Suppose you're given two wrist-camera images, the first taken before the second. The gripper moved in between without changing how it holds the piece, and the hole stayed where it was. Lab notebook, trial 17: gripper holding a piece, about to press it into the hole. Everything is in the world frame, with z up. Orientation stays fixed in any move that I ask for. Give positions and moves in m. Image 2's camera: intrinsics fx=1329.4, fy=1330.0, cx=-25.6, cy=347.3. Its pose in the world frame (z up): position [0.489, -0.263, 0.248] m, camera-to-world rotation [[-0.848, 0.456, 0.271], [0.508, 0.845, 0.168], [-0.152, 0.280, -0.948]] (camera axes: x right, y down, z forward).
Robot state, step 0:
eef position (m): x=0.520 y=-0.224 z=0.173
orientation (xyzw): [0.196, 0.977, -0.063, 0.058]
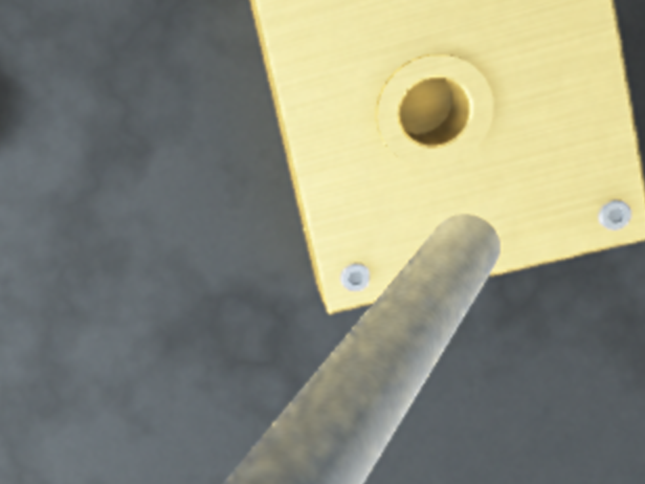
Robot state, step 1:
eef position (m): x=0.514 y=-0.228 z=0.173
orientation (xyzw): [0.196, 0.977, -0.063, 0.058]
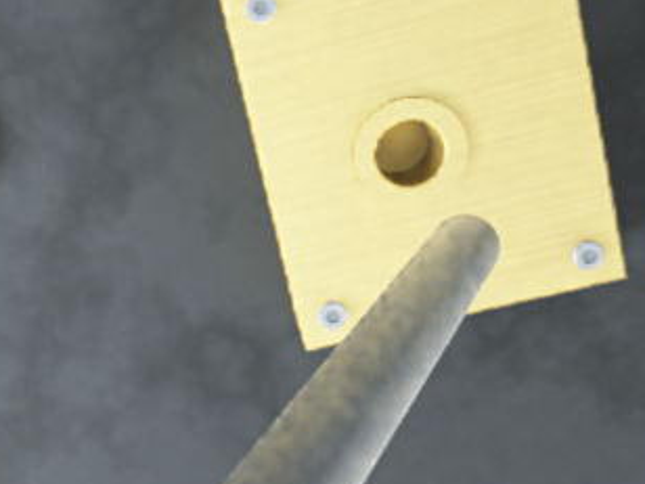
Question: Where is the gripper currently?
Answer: x=0.514 y=-0.228 z=0.173
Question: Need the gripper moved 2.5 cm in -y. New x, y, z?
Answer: x=0.514 y=-0.253 z=0.173
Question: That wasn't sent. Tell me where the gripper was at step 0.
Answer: x=0.520 y=-0.224 z=0.173
